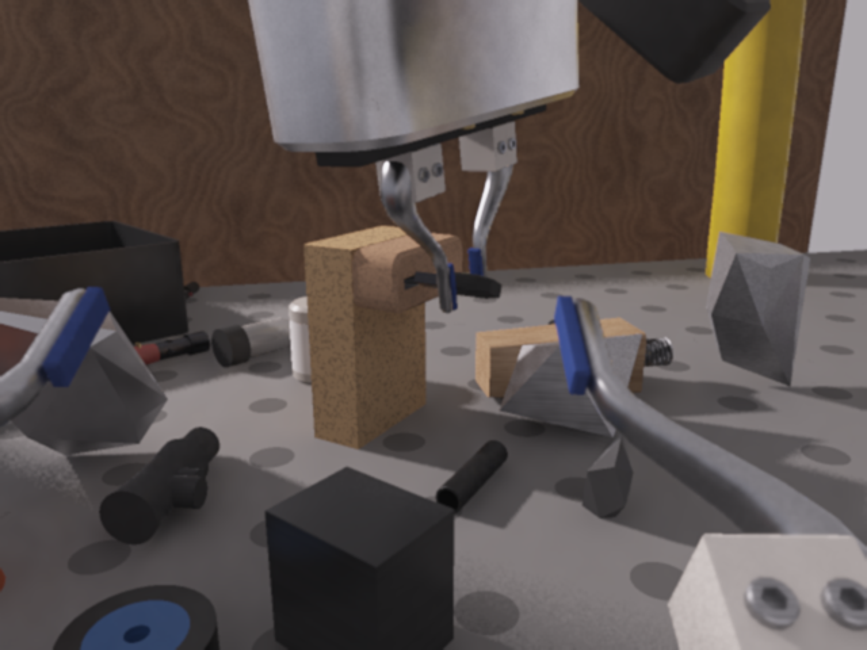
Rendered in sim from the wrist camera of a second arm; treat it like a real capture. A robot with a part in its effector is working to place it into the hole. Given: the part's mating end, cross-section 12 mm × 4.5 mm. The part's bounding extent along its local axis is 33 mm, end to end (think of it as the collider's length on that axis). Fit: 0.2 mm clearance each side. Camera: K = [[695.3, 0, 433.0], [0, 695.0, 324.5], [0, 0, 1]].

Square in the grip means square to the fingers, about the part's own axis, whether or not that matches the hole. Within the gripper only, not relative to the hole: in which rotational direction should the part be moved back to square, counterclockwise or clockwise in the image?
Counterclockwise
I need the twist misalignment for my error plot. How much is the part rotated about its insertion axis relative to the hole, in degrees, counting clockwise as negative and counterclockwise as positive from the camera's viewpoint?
-23°
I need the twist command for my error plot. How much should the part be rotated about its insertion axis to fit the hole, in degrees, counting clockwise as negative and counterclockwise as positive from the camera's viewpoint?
23°
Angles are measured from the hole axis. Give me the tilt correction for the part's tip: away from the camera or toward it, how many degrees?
Away from the camera, 6°
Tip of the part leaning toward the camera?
Yes
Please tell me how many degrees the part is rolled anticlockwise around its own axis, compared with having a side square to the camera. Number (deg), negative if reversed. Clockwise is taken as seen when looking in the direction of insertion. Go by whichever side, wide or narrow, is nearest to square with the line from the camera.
-8
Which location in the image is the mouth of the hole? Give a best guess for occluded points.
(412, 281)
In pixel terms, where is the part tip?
(419, 279)
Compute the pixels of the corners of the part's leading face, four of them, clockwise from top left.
(415, 270), (426, 276), (424, 286), (413, 281)
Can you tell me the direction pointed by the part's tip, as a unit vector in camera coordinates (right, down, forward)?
[-0.91, -0.14, 0.38]
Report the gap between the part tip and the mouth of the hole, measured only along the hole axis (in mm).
3.7
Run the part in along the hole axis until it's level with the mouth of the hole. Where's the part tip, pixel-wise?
(412, 278)
